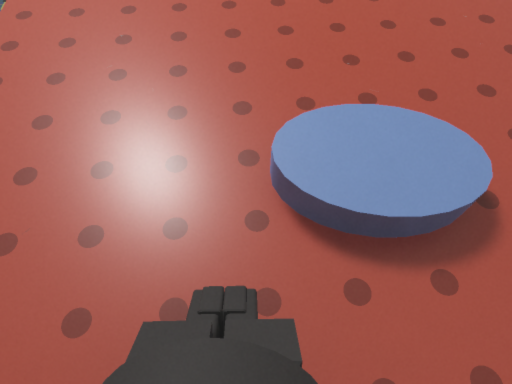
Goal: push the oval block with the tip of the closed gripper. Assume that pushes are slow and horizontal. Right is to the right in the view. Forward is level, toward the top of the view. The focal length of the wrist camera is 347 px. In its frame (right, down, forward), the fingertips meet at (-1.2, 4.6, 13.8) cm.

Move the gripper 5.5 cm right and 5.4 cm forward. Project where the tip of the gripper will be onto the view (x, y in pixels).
(344, 194)

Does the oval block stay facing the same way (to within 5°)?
Yes.

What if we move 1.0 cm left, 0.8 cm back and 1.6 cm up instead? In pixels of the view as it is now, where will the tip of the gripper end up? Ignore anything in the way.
(193, 319)
